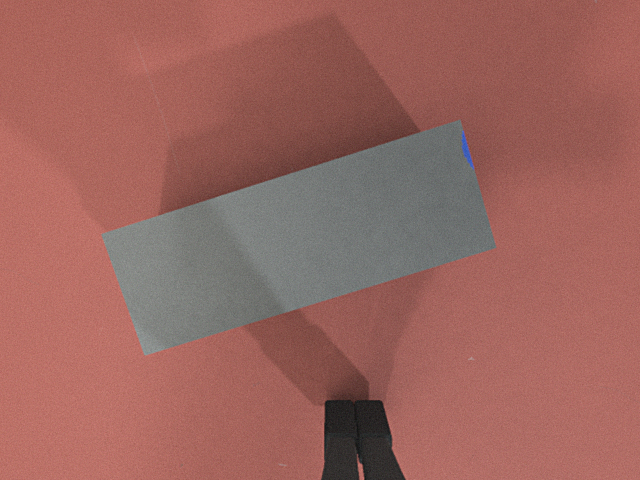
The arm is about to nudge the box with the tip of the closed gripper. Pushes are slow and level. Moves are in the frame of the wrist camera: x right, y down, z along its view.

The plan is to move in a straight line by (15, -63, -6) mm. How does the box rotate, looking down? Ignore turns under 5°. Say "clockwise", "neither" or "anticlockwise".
anticlockwise

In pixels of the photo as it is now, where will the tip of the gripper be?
(408, 195)

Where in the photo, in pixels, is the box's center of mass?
(302, 234)
